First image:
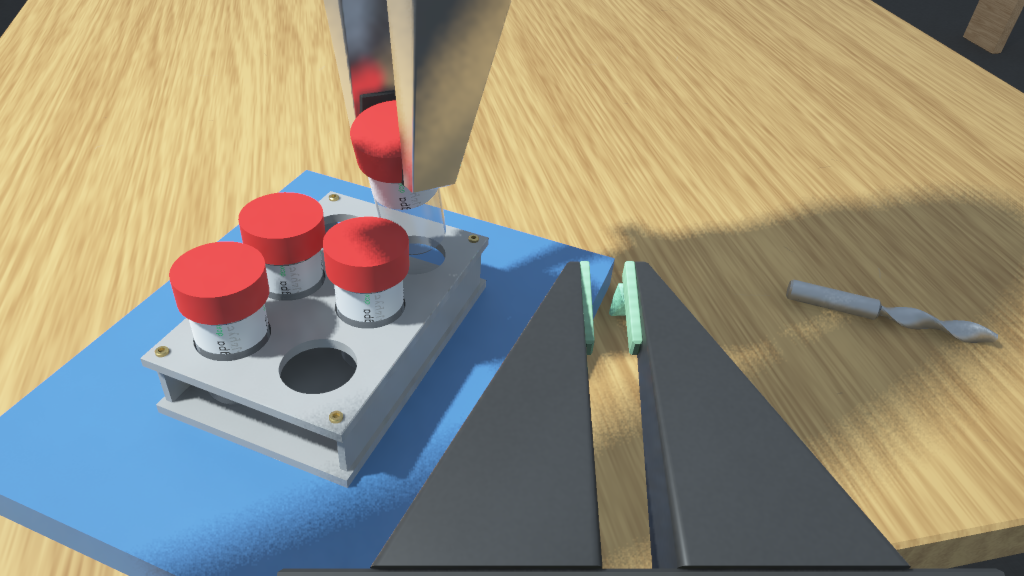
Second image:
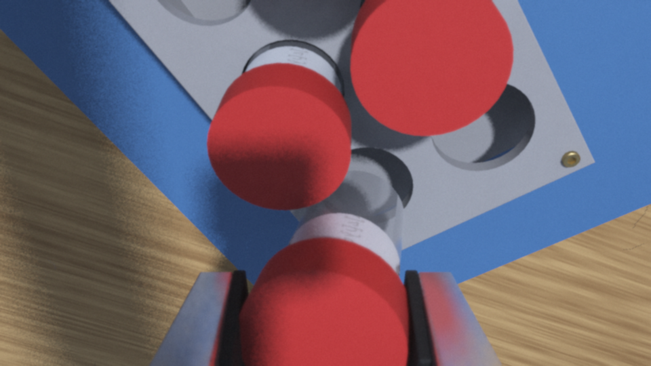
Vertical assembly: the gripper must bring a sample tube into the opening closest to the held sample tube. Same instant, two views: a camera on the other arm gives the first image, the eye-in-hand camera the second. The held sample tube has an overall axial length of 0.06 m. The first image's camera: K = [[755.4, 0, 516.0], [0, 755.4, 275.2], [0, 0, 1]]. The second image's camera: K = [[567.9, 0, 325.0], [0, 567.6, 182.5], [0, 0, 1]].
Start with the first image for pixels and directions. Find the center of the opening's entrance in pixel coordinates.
x=413, y=254

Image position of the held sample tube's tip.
x=415, y=232

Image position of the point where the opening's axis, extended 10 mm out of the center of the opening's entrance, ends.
x=413, y=236

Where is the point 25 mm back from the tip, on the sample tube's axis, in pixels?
x=406, y=192

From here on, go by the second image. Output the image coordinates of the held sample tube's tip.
x=356, y=214

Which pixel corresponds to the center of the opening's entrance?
x=365, y=187

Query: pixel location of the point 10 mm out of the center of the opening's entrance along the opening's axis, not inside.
x=366, y=207

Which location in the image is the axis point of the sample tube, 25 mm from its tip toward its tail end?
x=344, y=256

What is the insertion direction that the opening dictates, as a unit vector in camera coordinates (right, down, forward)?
[0.04, -0.56, 0.83]

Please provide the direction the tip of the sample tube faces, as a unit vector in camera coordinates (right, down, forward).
[0.16, -0.37, 0.91]

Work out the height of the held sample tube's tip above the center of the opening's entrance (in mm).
14.2

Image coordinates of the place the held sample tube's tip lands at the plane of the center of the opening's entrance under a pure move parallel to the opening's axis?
x=356, y=186

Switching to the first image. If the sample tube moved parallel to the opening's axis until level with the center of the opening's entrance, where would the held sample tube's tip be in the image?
x=415, y=258

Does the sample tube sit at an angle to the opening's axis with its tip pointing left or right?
right

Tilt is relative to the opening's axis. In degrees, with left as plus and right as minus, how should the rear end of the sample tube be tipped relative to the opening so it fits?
-7°

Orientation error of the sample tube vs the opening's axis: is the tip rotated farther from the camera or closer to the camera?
farther

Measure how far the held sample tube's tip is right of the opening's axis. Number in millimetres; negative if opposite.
0.8

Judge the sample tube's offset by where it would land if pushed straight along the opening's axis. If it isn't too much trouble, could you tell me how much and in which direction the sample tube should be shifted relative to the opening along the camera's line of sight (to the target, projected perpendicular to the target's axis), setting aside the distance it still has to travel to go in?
2.9 mm away from the camera

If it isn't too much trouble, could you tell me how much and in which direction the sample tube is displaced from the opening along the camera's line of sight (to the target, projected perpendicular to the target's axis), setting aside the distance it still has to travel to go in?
2.9 mm toward the camera
